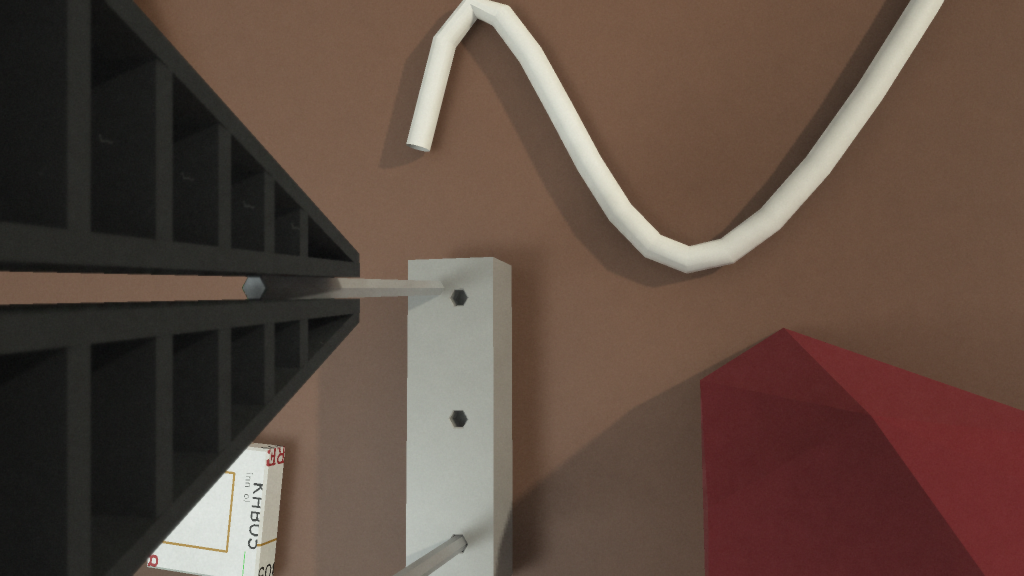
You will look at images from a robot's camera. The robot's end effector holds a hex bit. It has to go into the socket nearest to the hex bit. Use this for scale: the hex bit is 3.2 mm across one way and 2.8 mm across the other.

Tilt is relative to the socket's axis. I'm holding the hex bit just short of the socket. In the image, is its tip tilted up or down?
Up
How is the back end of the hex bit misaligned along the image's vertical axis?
Tilted down
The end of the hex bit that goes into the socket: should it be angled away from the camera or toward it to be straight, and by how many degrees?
Toward the camera, 4°
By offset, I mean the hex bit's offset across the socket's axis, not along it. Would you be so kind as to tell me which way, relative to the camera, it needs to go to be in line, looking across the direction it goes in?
Toward the camera
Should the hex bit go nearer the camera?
Yes
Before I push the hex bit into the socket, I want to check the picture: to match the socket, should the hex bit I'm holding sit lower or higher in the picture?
lower
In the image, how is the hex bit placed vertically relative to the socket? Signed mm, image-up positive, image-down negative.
+1 mm
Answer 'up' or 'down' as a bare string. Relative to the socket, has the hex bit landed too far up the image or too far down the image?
up
